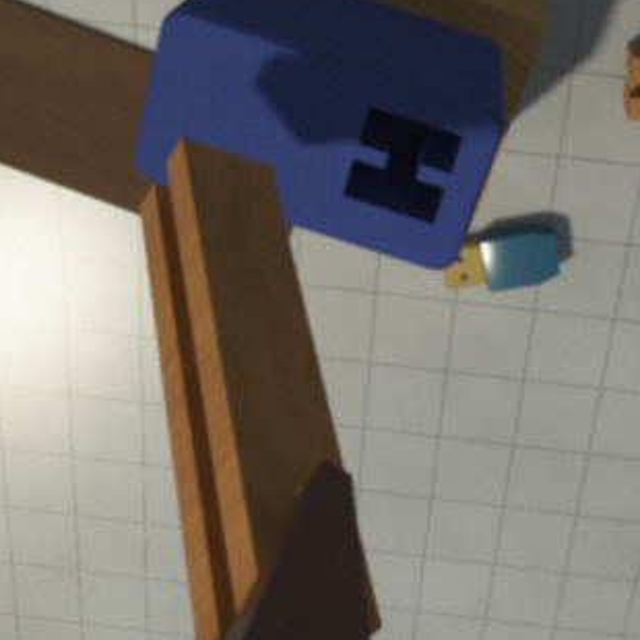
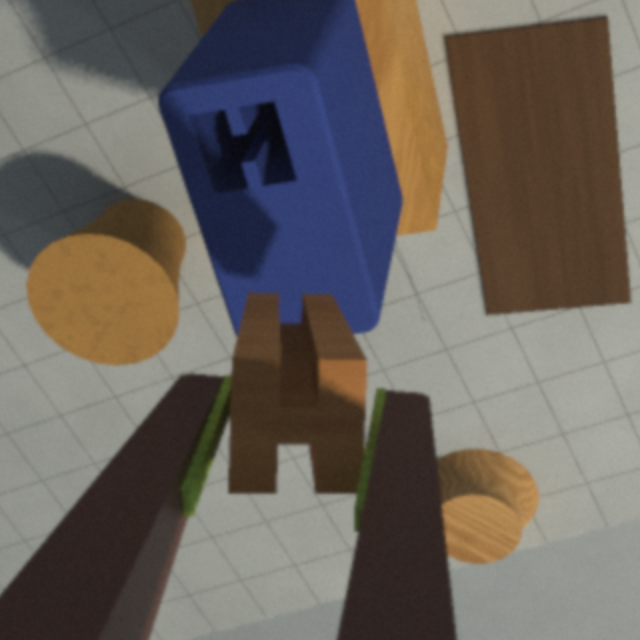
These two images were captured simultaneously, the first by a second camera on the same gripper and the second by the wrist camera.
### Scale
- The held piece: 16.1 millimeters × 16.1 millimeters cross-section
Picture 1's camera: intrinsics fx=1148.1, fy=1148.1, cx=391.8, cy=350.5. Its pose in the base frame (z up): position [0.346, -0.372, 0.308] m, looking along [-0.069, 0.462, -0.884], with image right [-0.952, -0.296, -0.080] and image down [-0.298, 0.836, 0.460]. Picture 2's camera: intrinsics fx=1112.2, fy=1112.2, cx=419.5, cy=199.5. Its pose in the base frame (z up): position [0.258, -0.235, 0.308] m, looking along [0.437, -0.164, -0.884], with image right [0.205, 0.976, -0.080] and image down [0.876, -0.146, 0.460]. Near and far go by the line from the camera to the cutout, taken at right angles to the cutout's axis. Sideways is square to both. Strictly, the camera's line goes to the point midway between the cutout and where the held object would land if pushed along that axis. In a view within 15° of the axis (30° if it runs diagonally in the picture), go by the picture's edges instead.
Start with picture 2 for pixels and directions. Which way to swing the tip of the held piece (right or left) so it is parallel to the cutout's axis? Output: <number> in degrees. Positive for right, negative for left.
0.6
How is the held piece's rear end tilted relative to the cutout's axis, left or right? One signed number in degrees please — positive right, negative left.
0.6
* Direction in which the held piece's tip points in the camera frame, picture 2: [-0.13, -0.01, 0.99]
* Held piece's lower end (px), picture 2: [289, 334]
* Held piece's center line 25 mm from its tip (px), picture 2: [290, 354]
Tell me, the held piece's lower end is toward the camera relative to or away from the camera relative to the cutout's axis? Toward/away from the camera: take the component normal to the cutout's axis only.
Away
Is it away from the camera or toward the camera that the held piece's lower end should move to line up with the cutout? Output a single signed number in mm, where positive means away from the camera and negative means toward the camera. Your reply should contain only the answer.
-21.6
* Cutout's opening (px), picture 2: [244, 148]
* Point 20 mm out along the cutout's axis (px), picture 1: [393, 205]
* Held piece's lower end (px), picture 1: [205, 187]
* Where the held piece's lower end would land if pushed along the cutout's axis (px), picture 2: [309, 272]
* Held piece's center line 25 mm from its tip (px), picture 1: [226, 298]
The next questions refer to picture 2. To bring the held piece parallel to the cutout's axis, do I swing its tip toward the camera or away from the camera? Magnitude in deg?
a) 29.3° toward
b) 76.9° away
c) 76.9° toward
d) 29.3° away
a
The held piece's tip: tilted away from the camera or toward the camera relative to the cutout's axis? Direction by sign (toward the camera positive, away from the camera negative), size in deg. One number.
-29.3
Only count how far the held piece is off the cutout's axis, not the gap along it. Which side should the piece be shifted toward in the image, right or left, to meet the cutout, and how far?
Left, 22.0 mm
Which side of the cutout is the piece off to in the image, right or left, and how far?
Right, 22.0 mm
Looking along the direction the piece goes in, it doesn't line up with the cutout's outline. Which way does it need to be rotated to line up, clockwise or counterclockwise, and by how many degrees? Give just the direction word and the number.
counterclockwise 14.4
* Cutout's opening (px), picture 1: [402, 166]
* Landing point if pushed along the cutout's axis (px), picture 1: [234, 144]
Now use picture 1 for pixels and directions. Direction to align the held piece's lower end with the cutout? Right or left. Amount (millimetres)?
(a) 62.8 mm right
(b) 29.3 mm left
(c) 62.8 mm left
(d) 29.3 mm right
d
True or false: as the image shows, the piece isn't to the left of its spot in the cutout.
False
